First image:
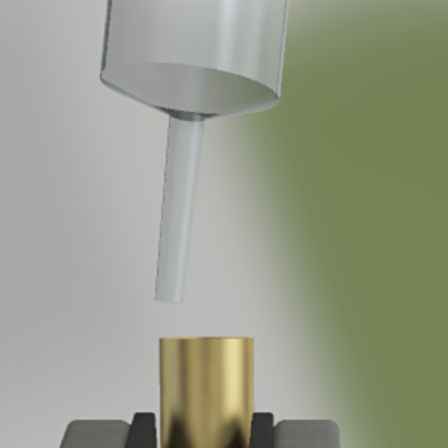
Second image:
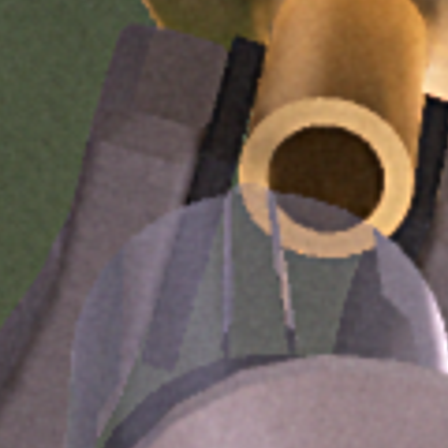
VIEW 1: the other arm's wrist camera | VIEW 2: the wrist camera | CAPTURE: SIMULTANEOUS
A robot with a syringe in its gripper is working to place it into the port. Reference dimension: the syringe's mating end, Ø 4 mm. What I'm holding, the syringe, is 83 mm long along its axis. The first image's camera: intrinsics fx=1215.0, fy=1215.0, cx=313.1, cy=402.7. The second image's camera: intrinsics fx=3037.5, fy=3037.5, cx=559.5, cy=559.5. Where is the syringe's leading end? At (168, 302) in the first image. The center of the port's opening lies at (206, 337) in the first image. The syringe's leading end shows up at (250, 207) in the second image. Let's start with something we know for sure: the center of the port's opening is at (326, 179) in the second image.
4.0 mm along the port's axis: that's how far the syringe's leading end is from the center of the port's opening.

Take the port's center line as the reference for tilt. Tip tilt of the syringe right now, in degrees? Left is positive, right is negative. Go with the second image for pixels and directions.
+6°

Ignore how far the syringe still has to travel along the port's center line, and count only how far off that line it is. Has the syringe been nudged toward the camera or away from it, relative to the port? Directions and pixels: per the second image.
Away from it

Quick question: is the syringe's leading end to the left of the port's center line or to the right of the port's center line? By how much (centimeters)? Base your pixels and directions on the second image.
0.41 cm left

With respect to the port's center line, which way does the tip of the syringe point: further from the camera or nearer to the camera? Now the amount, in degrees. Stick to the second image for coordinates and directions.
5° further

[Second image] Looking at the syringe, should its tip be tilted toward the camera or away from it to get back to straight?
toward
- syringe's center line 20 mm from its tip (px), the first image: (186, 121)
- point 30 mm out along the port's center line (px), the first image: (204, 63)
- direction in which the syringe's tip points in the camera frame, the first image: [-0.10, 1.00, -0.01]
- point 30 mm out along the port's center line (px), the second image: (283, 415)
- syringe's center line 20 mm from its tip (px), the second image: (259, 342)
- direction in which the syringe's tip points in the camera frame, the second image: [-0.11, -0.46, 0.88]
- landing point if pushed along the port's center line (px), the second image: (256, 180)
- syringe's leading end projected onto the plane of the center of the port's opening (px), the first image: (169, 338)
